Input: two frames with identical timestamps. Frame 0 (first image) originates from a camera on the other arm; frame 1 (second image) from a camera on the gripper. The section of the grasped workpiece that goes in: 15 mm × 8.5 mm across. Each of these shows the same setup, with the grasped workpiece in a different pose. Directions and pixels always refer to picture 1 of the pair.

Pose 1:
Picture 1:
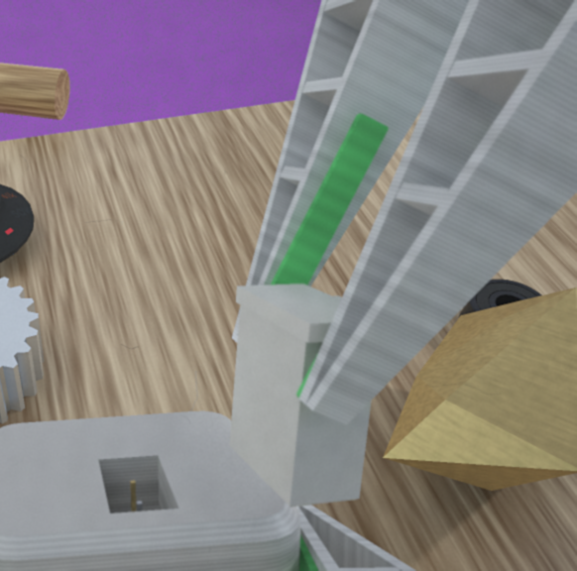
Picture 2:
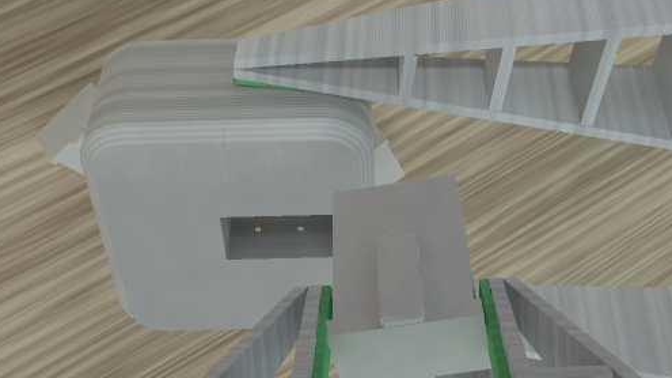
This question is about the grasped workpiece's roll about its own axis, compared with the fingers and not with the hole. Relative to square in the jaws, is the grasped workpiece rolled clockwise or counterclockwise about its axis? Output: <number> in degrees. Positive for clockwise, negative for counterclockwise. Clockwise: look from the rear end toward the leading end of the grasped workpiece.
-7
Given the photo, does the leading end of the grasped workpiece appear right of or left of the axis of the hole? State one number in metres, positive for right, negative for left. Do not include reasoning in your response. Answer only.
0.0197
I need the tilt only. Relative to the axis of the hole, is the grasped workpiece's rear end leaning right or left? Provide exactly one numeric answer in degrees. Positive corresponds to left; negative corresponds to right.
-4
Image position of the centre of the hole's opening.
x=135, y=482
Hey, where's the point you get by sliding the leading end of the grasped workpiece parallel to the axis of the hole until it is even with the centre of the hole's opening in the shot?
x=287, y=537

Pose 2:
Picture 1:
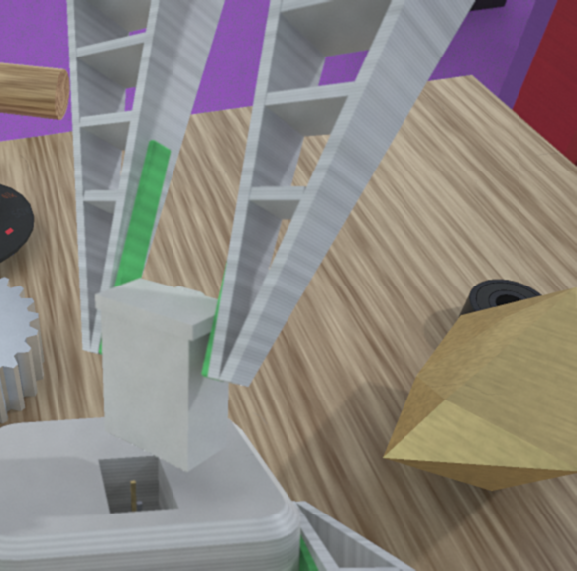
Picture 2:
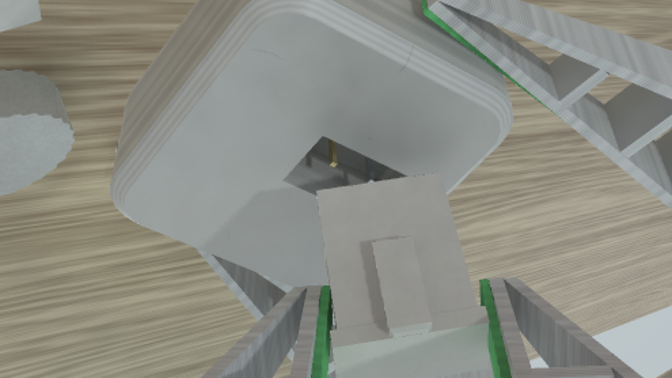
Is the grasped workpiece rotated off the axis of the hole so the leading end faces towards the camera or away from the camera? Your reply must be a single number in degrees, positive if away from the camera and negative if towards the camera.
6
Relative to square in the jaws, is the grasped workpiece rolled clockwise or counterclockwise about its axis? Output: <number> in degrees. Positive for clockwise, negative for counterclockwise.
0
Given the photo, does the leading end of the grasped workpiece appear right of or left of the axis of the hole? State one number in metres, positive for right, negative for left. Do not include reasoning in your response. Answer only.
0.0042
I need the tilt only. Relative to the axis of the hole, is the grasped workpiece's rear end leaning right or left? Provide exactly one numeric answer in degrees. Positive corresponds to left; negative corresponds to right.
-1
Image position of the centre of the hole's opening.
x=135, y=482
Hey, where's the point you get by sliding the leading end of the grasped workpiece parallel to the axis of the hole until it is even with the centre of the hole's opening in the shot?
x=165, y=482

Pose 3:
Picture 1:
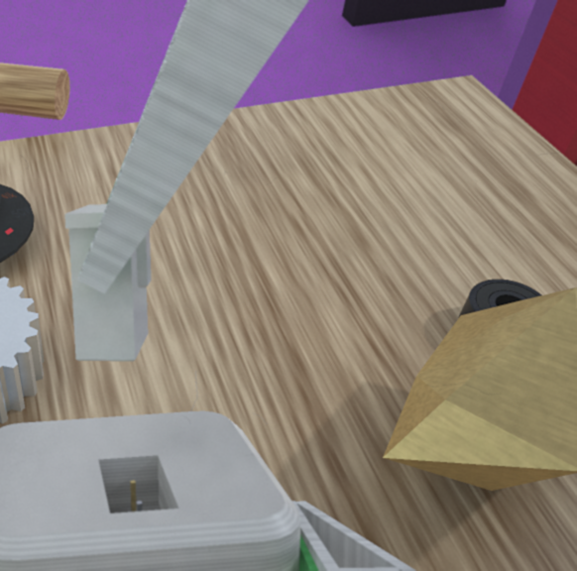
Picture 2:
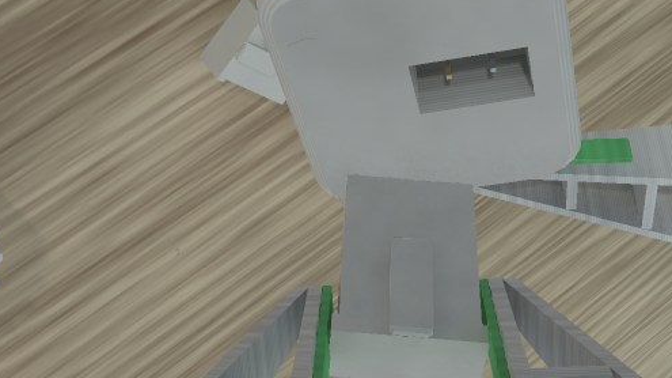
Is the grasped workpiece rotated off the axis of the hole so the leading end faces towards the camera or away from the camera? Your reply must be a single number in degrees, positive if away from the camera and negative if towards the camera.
-3
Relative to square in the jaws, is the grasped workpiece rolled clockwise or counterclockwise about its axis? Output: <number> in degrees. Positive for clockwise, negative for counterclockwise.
8
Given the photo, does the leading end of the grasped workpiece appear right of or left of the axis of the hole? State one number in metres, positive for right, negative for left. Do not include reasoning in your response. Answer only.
-0.0025
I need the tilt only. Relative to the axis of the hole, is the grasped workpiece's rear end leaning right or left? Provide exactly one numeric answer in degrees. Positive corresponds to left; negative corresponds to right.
1
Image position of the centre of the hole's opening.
x=135, y=482
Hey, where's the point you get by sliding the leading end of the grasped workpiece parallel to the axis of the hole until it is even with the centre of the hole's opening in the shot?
x=117, y=451
